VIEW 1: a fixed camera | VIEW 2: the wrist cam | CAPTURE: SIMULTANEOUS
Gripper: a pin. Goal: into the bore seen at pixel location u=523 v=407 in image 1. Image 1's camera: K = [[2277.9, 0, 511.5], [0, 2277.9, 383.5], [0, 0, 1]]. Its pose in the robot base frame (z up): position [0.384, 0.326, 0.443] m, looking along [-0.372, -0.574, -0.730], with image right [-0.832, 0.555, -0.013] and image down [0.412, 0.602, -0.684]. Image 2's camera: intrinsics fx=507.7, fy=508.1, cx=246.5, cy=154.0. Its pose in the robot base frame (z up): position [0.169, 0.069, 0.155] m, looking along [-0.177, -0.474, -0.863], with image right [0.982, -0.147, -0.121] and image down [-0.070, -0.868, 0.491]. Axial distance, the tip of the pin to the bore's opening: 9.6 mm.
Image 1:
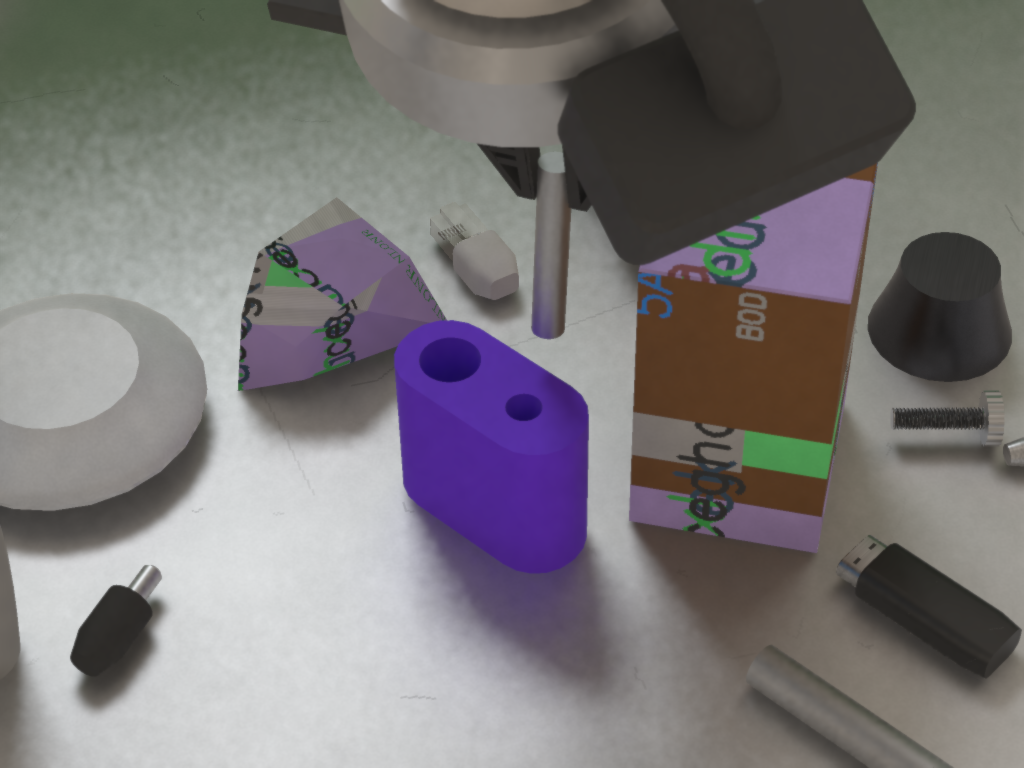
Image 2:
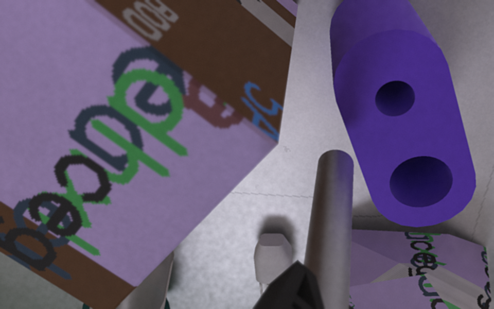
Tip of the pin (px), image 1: (548, 328)
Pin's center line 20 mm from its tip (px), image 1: (551, 263)
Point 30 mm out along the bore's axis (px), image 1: (522, 318)
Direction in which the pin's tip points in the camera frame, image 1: [-0.03, 0.75, 0.67]
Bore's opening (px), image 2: (394, 98)
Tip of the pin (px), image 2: (335, 164)
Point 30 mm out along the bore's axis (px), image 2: (416, 165)
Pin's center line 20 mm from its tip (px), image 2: (330, 221)
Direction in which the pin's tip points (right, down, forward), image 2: [0.19, -0.54, 0.82]
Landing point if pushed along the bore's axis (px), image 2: (334, 144)
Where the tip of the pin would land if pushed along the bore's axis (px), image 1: (548, 355)
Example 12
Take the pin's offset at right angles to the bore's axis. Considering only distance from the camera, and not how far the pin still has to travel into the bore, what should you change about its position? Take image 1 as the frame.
Move it closer to the camera
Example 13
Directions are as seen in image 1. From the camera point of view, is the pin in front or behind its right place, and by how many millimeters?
Behind, 17 mm
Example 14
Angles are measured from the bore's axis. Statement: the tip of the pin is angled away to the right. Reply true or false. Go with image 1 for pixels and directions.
false
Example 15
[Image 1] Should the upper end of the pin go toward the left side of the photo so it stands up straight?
Yes
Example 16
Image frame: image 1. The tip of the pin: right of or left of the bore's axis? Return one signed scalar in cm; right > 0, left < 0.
0.6
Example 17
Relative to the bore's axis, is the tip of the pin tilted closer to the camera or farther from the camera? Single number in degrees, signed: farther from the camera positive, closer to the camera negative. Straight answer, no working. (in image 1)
-5.1
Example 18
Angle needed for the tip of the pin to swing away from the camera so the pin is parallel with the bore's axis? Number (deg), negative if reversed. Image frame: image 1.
5.1
